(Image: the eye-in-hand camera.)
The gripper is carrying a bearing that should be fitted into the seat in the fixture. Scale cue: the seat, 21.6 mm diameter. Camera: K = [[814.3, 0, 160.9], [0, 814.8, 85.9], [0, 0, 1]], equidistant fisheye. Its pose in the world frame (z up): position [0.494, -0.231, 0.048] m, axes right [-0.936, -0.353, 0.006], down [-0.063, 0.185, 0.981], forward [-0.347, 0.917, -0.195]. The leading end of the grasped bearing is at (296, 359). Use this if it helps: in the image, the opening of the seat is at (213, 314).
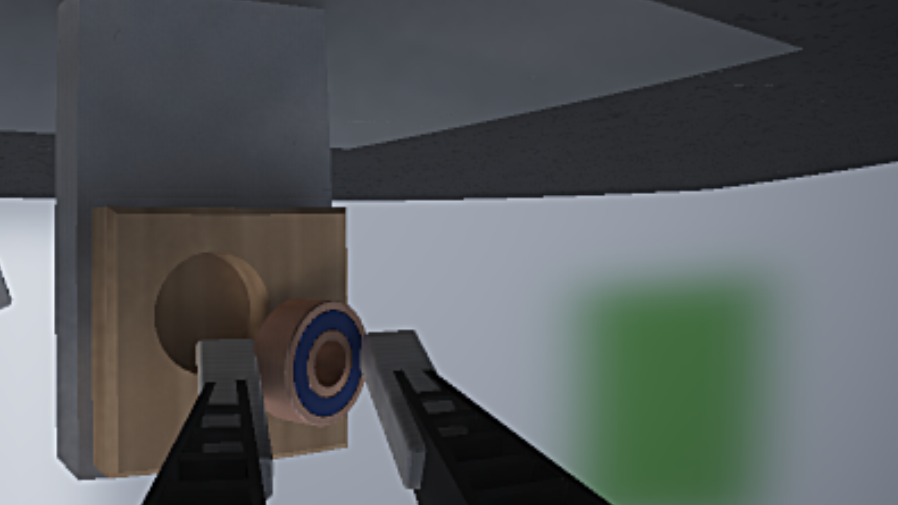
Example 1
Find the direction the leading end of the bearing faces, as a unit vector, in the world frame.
[0.29, 0.96, -0.02]

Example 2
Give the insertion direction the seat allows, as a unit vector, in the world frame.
[0.00, 1.00, 0.00]

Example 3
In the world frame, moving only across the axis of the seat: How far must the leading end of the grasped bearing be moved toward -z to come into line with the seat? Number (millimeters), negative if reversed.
7.9

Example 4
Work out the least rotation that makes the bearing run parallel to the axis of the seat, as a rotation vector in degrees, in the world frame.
[1, 0, 17]

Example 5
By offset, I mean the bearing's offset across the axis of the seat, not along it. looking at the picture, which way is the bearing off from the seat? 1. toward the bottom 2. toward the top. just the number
1

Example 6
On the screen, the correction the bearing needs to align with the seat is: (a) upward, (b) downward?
(a) upward

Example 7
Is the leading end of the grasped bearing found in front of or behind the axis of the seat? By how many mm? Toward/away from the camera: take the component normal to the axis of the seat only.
behind, 13.4 mm

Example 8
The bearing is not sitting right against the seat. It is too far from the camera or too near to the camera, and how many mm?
Too far from the camera, by 13.4 mm.

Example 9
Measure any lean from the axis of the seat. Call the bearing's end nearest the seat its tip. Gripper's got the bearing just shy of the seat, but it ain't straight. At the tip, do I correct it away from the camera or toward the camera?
Away

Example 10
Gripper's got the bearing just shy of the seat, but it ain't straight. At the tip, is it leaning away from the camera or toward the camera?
Toward

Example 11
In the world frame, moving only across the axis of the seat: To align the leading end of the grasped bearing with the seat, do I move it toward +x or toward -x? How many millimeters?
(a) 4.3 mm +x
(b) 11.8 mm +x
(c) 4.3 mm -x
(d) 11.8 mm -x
b

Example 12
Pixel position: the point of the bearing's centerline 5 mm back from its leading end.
(318, 362)

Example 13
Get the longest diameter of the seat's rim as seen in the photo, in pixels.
125 px

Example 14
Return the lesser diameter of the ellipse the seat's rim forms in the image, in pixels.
114 px

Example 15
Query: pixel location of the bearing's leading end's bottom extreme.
(285, 419)

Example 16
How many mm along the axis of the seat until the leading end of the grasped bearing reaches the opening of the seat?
7.4 mm

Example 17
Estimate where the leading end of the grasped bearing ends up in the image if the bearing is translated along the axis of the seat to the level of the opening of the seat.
(275, 354)

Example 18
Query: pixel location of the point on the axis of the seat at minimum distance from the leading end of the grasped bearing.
(232, 317)
